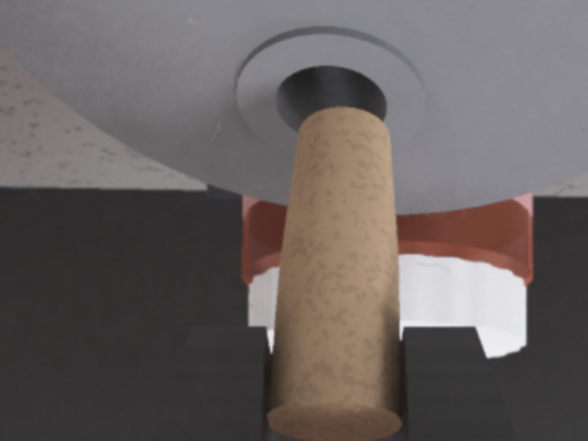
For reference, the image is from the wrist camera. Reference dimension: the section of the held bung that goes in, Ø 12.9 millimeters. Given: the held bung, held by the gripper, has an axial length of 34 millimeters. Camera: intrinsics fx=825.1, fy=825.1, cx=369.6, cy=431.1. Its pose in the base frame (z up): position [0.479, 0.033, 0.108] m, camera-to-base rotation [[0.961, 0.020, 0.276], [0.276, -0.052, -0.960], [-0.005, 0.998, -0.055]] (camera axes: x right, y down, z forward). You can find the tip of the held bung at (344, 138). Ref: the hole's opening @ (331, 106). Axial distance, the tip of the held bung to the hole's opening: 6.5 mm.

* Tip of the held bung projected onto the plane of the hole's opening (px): (346, 91)
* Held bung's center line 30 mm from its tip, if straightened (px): (330, 383)
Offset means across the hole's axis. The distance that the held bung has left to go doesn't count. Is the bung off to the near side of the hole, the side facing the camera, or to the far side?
near
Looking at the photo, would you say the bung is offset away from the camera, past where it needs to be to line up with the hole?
No
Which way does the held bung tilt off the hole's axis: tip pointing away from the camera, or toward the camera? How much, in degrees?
0°
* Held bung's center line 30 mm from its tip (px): (335, 383)
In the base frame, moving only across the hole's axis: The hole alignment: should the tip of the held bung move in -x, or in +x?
-x
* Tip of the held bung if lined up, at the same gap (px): (328, 152)
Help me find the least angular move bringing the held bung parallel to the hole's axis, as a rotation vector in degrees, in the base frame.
[0, -1, 0]
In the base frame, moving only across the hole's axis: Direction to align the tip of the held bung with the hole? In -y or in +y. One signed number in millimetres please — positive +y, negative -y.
-3.1
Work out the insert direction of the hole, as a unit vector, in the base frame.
[0.10, -0.24, -0.97]
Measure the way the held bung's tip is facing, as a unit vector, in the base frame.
[0.09, -0.25, -0.97]
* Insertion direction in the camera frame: [0.04, -0.95, 0.31]
